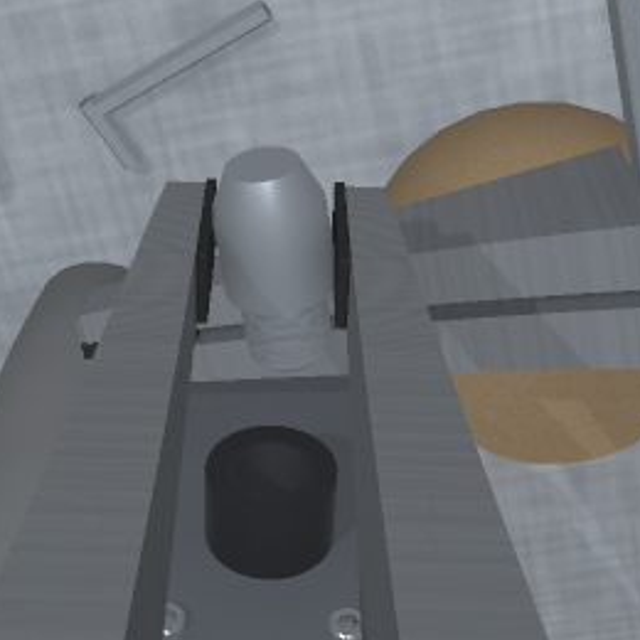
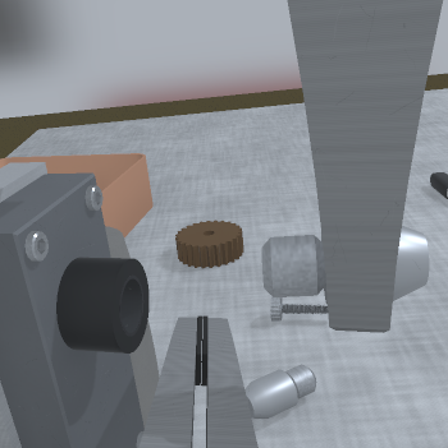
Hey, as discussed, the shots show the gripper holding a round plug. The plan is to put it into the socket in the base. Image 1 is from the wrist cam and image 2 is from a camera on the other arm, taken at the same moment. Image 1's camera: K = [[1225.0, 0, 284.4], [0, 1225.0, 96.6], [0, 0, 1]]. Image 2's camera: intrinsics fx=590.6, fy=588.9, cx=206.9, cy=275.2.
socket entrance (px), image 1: (271,468)
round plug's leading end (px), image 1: (292,353)
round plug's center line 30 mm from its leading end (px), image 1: (267,195)
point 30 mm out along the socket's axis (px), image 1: (275,335)
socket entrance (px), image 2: (132,305)
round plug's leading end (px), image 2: (263,267)
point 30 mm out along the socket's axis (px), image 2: (243,310)
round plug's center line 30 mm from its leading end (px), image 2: (396,260)
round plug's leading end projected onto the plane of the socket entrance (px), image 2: (119,264)
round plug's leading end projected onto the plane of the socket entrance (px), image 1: (285,521)

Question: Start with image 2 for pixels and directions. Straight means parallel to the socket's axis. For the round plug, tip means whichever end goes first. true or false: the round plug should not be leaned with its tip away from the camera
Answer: false

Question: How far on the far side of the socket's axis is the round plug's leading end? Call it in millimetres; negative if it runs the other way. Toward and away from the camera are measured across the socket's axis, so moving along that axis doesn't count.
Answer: -9.1

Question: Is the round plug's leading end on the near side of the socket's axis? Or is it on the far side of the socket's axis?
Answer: near side

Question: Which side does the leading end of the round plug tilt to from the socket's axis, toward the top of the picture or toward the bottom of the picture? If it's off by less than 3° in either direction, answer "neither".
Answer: down

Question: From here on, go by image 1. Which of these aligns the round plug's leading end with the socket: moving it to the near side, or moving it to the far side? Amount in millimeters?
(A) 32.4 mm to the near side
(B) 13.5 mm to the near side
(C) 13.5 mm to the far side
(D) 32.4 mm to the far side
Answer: C

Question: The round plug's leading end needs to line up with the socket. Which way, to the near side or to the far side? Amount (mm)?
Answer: far side, 13.5 mm
